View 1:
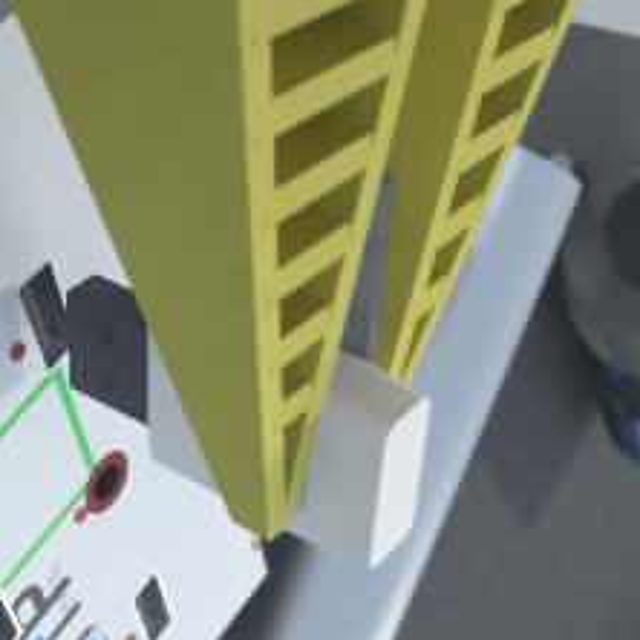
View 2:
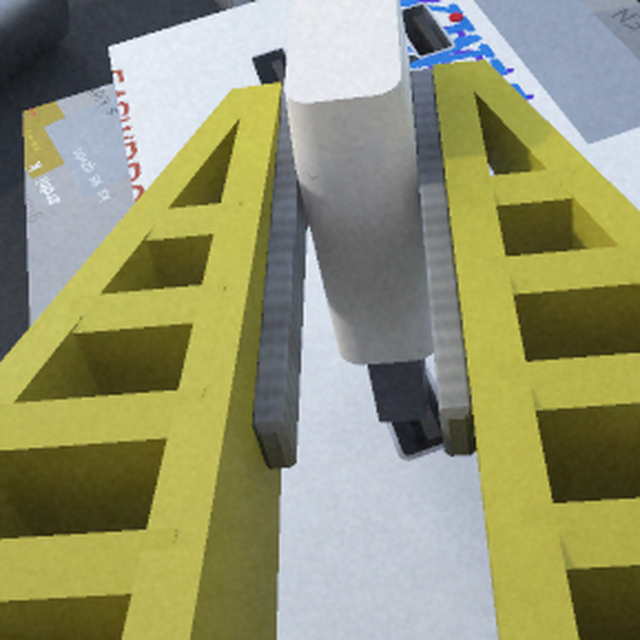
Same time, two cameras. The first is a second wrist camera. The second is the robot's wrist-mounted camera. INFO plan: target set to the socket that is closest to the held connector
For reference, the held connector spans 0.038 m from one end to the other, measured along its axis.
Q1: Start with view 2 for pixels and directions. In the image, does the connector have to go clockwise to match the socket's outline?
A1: No.

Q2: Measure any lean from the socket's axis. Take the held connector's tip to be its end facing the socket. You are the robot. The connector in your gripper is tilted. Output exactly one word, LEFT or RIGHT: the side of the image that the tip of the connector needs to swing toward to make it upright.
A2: RIGHT
